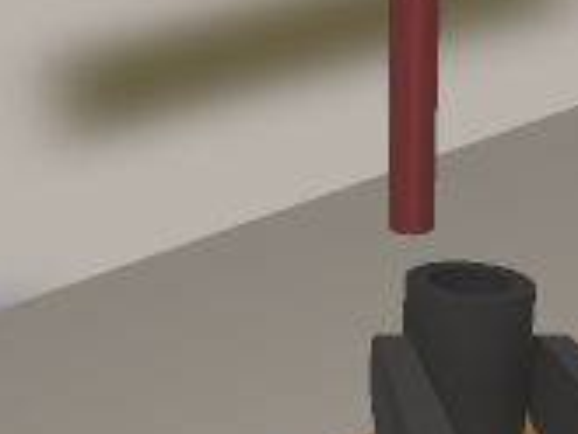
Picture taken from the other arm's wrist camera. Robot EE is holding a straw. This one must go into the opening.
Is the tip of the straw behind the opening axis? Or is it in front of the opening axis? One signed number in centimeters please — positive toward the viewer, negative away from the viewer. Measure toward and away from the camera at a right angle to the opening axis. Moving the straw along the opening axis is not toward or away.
-0.2
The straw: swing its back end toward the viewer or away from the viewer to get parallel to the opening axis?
away
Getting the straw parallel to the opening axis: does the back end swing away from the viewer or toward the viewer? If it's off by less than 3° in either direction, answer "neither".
away
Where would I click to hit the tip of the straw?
(411, 226)
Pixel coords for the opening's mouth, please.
(469, 280)
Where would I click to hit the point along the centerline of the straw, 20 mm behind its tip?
(412, 104)
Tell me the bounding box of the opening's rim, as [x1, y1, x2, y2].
[427, 267, 511, 294]
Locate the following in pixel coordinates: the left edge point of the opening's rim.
(427, 277)
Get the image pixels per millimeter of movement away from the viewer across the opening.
2.1
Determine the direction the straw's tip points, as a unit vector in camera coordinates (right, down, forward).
[0.05, 0.94, 0.34]
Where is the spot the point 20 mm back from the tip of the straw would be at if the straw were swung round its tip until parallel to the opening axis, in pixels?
(416, 101)
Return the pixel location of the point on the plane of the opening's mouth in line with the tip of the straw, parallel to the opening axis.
(409, 271)
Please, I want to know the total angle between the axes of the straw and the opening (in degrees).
6.7
